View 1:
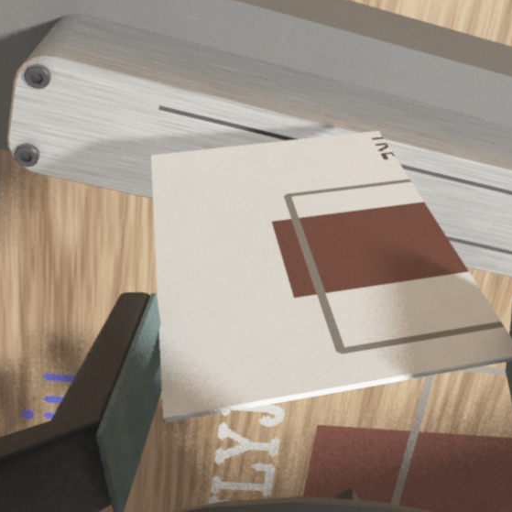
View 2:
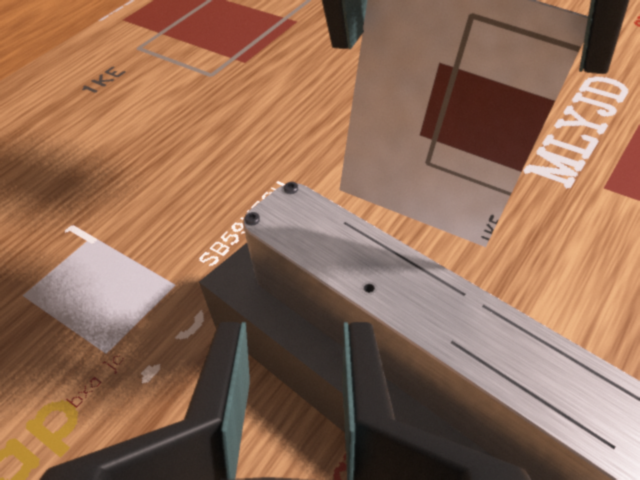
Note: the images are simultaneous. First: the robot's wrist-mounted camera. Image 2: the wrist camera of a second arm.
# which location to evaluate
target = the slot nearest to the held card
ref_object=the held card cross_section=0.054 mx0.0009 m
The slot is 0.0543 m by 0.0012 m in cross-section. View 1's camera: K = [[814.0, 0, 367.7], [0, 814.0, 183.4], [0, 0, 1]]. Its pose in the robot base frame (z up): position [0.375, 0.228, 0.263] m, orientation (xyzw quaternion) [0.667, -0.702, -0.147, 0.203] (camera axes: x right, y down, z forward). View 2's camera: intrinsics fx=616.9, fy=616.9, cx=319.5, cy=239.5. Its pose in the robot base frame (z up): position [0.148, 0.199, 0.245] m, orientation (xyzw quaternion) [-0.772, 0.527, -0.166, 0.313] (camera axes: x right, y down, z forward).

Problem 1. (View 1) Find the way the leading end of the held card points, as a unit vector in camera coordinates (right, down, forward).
[-0.25, -0.46, 0.85]
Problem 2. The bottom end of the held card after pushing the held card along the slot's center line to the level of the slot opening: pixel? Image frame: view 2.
(409, 248)
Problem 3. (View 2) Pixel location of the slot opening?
(401, 256)
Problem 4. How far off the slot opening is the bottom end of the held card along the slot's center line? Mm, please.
16.5 mm
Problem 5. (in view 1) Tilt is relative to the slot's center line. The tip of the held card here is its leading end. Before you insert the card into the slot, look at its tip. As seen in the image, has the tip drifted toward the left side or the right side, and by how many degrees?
The left side, 9 degrees
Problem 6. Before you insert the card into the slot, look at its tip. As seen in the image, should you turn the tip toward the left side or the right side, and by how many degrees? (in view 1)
The right side, 9 degrees
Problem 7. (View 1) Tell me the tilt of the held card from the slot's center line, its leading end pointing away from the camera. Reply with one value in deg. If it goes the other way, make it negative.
+1
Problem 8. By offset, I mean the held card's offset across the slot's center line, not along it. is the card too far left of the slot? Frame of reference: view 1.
no
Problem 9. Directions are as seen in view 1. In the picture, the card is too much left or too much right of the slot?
Too much right
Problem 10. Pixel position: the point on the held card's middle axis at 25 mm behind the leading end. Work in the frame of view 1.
(285, 193)
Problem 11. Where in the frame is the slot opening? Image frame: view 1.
(264, 133)
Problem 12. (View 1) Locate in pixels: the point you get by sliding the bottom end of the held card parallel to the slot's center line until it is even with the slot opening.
(269, 116)
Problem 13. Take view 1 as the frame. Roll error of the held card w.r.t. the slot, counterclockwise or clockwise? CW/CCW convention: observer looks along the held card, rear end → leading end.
Counterclockwise
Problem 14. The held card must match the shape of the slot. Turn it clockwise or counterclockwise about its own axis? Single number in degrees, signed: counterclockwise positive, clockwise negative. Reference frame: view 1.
-18
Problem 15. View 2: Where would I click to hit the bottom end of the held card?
(410, 217)
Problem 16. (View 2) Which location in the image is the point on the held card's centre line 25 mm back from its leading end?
(426, 166)
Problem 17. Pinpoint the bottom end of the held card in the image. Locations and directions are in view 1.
(268, 144)
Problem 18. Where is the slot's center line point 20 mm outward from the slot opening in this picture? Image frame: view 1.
(263, 169)
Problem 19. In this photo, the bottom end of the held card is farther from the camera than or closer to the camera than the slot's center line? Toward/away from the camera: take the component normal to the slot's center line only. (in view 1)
Closer
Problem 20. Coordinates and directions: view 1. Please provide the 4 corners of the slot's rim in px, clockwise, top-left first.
(163, 106), (362, 154), (360, 158), (162, 110)
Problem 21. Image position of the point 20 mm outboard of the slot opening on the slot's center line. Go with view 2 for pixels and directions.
(402, 218)
